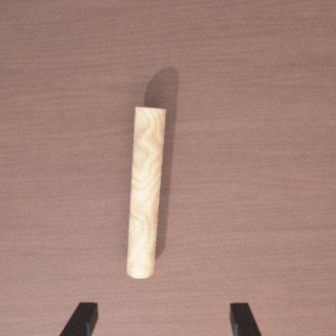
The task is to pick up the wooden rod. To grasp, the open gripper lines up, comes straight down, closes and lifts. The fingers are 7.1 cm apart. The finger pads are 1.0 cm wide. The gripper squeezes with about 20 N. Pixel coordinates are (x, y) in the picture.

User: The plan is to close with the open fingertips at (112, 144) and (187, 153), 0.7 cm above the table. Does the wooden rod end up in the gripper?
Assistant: Yes
